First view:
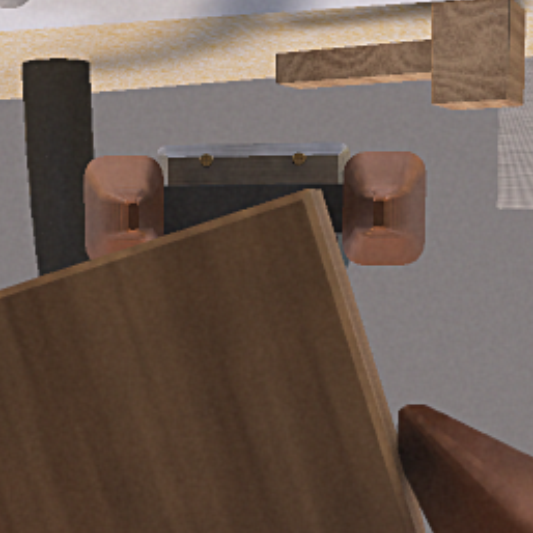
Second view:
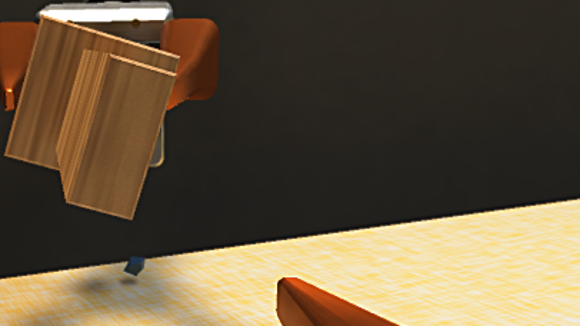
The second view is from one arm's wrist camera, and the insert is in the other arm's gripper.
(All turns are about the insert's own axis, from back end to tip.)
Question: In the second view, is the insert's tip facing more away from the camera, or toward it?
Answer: Toward
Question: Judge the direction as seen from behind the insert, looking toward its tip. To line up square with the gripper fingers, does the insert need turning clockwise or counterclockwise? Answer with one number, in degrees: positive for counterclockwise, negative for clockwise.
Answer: -17
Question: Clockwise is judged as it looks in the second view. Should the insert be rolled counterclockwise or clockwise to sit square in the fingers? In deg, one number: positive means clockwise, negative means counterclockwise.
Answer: -17
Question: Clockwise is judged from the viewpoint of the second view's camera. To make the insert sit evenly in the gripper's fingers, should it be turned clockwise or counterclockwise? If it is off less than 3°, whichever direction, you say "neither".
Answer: Counterclockwise
